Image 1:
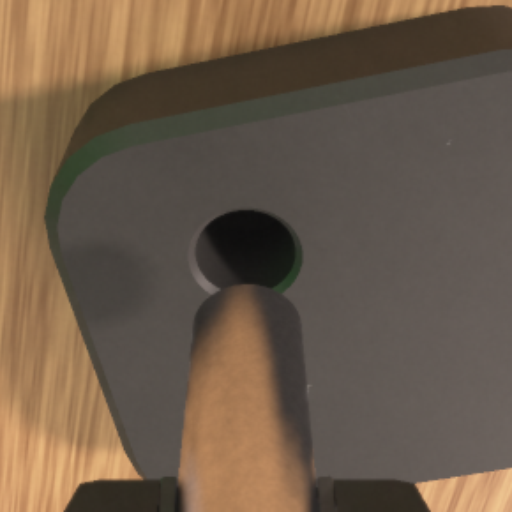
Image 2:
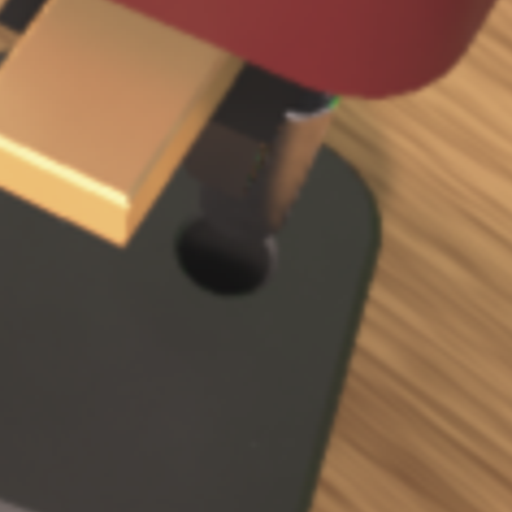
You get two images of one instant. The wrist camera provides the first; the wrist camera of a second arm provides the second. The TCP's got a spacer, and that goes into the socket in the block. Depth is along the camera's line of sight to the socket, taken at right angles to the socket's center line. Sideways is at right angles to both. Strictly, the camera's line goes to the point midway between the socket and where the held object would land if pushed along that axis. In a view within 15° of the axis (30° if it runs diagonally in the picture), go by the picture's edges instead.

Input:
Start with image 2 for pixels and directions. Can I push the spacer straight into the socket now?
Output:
Yes. It's lined up and straight, so guide it straight in.
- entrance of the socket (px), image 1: (245, 257)
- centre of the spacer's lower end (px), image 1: (247, 329)
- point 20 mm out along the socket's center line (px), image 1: (245, 413)
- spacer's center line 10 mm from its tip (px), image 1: (247, 418)
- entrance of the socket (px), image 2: (225, 251)
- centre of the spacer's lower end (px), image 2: (243, 202)
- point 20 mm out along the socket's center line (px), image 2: (266, 152)
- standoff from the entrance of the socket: 10.4 mm
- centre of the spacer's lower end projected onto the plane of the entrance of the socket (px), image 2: (223, 251)
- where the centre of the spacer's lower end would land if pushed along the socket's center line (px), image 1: (247, 258)
